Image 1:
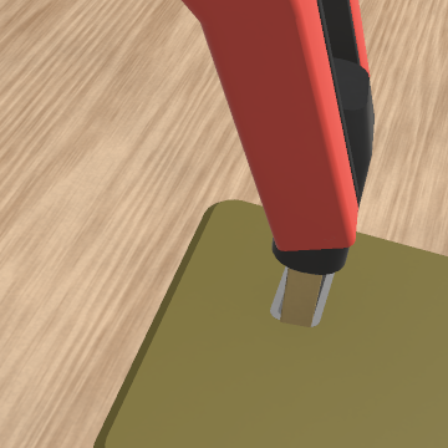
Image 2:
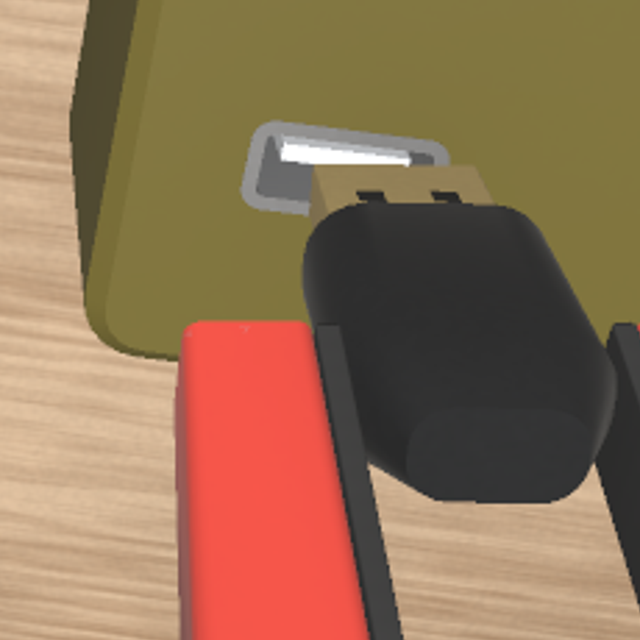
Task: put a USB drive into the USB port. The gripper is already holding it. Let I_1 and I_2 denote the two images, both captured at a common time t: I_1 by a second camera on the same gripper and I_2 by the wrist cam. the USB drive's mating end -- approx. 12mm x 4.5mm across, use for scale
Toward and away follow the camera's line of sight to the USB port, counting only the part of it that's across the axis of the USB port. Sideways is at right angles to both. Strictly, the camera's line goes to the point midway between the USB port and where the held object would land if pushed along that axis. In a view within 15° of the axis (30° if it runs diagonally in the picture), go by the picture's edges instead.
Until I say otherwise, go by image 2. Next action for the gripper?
Tilt the USB drive's rear end 2° further from the camera, pivoting on its tip. Twist it 7° clockwise, as seen from its rear end. Shift the USB drive 3 mm to the left and 2 mm nearer to the camera. Then slide it straight in.

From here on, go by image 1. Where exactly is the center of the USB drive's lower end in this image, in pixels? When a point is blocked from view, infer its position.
x=299, y=296

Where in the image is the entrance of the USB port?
x=304, y=288

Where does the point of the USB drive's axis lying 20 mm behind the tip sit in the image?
x=320, y=189

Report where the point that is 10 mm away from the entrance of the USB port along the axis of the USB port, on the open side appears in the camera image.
x=311, y=239

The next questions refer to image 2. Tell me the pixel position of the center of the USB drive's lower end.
x=391, y=191

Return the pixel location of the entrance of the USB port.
x=344, y=175

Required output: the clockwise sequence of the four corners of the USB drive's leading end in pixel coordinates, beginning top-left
x=312, y=162, x=476, y=164, x=470, y=219, x=308, y=217

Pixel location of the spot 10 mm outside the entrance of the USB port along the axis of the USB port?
x=368, y=238

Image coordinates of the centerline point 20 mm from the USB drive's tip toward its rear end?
x=444, y=322

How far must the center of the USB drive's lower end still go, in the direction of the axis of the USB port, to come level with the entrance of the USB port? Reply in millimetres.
1 mm

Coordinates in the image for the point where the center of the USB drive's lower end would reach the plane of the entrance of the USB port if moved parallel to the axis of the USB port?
x=388, y=182

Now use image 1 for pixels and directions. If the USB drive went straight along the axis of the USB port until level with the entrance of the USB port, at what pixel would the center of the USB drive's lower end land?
x=298, y=303

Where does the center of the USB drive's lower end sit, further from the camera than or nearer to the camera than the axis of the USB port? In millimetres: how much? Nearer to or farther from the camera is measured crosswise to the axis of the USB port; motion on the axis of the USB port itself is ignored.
3 mm nearer

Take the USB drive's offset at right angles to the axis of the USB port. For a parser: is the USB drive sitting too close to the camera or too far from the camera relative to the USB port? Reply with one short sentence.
It is too close to the camera.
